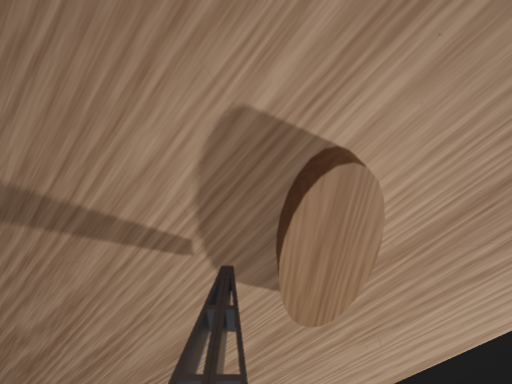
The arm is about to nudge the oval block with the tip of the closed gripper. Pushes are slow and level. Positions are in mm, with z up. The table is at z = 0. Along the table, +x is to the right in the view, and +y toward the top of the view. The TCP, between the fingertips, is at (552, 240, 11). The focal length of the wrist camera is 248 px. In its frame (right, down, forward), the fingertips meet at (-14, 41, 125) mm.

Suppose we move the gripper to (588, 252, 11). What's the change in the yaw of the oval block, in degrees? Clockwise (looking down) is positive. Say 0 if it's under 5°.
0
